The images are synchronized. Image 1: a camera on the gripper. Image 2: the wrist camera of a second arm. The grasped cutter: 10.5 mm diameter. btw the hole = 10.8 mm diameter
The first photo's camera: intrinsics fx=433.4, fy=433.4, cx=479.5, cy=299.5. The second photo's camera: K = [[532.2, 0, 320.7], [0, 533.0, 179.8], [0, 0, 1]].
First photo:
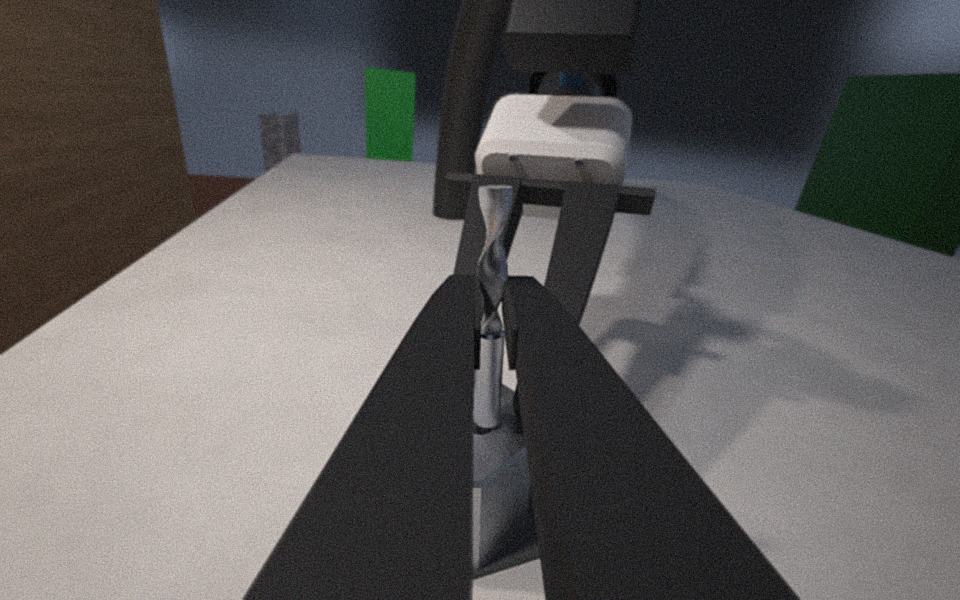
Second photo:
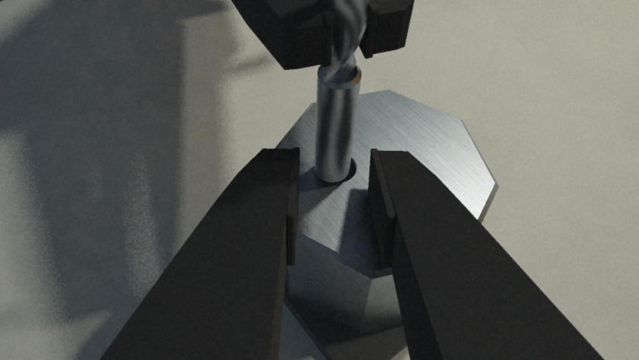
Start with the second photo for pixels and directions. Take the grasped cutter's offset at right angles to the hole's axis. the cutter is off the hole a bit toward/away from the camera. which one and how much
toward, 1.9 mm

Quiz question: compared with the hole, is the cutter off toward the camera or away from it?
Toward it
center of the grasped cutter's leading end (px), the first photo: (486, 420)
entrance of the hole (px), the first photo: (480, 424)
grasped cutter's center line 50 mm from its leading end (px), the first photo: (491, 306)
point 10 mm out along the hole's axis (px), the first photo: (481, 404)
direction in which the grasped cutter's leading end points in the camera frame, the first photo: [-0.02, 0.91, 0.42]
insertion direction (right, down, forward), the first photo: [-0.02, 0.89, 0.45]
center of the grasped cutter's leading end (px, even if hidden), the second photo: (331, 169)
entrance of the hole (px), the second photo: (338, 167)
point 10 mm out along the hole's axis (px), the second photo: (339, 146)
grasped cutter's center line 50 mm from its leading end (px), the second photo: (342, 40)
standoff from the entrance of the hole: 1.0 mm
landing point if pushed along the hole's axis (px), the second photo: (331, 171)
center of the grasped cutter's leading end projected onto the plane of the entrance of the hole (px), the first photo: (486, 422)

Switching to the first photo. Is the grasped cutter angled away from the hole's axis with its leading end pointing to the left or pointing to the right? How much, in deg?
0 degrees

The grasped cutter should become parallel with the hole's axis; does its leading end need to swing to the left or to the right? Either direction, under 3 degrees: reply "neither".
neither
